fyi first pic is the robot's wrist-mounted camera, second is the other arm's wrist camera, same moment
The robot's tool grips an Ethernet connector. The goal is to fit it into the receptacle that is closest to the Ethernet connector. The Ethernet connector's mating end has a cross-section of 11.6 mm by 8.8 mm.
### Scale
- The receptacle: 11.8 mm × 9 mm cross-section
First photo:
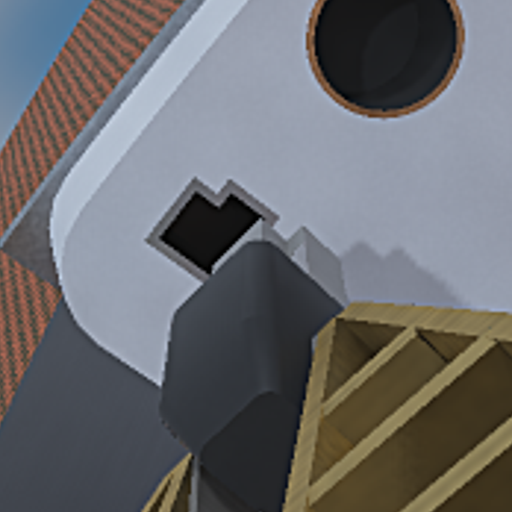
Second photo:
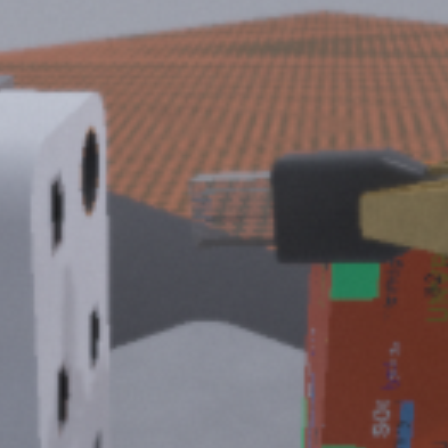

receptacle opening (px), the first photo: (217, 244)
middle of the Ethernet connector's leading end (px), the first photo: (280, 280)
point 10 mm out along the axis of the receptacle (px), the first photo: (234, 267)
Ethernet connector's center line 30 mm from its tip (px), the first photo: (287, 418)
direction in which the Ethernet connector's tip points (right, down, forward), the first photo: [-0.04, -0.55, 0.84]
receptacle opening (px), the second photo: (56, 213)
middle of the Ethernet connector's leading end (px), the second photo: (195, 210)
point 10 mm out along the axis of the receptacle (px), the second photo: (111, 215)
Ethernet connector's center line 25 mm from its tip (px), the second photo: (340, 206)
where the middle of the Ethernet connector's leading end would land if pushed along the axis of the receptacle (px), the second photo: (60, 206)
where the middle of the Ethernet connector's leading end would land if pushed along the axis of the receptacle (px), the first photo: (232, 220)
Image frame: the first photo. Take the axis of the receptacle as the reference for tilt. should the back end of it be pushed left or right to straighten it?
right
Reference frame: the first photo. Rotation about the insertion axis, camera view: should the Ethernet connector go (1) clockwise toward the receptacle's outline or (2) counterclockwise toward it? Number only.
2
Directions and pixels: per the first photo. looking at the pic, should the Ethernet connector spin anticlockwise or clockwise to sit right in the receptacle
anticlockwise
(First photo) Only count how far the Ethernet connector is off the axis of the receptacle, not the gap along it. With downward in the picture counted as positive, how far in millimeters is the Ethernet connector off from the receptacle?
-2.7 mm
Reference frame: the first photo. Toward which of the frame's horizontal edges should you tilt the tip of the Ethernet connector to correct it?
Toward the bottom edge
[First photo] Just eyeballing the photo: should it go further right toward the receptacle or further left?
It should go further left.
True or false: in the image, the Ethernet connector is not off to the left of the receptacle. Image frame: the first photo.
True
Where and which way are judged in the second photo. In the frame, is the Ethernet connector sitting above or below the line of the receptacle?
Above
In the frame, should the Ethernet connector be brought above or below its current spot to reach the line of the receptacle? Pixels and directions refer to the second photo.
Below
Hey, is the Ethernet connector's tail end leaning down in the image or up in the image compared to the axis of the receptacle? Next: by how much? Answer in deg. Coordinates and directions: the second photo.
up, 3°
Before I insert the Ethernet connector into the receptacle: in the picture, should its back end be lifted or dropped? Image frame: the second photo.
Dropped
